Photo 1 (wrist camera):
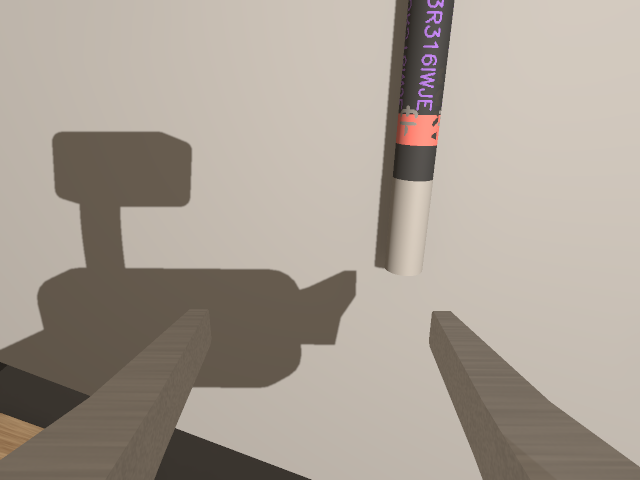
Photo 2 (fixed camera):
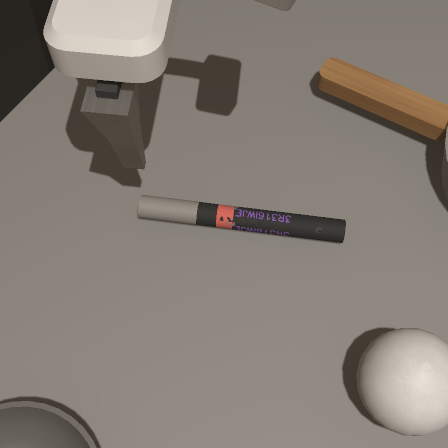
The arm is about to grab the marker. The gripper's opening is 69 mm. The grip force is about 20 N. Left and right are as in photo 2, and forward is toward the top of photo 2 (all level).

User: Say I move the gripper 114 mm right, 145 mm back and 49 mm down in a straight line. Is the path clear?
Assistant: Yes.
